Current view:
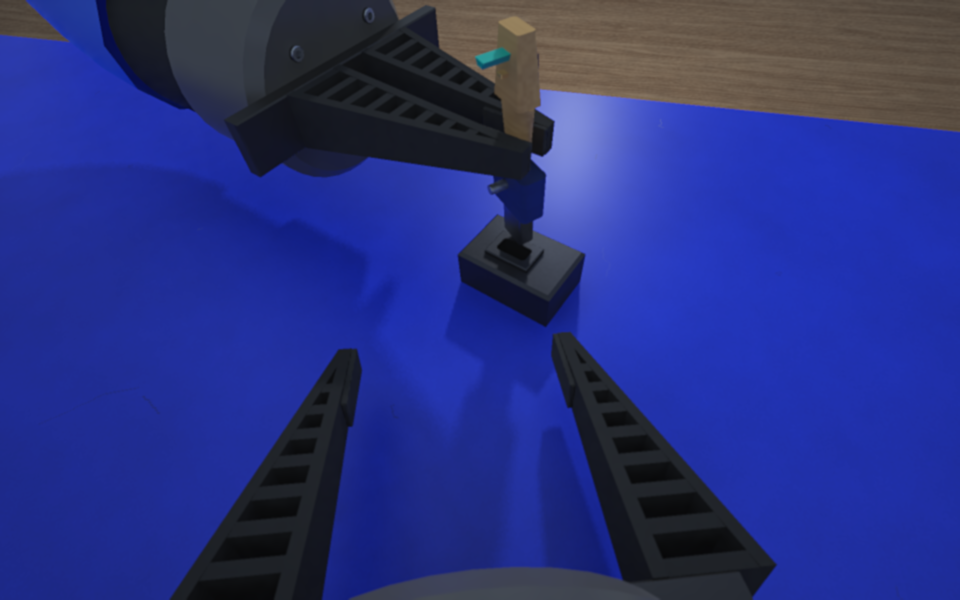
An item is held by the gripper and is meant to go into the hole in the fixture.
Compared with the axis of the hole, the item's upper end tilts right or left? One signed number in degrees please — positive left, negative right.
1.4
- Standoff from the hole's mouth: 2.8 mm
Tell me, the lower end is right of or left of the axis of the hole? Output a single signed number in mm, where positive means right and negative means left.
1.5
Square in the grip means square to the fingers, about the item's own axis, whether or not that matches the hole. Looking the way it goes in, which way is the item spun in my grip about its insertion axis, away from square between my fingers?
Clockwise
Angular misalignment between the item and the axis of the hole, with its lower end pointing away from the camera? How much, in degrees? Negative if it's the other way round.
0.5
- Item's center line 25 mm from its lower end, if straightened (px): (519, 180)
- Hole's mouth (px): (514, 249)
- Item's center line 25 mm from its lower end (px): (518, 180)
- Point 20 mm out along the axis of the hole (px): (514, 209)
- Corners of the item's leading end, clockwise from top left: (504, 227), (517, 221), (533, 239), (519, 245)
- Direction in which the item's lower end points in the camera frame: [0.07, 0.59, 0.80]
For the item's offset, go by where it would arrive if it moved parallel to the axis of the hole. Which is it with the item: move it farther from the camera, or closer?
Move it closer to the camera, 5.7 mm.
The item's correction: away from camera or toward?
Toward the camera.
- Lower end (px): (518, 233)
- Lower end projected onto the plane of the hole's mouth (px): (518, 238)
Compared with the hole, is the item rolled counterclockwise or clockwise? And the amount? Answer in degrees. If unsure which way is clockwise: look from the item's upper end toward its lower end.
Clockwise, 25.6°
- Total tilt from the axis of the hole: 1.5°
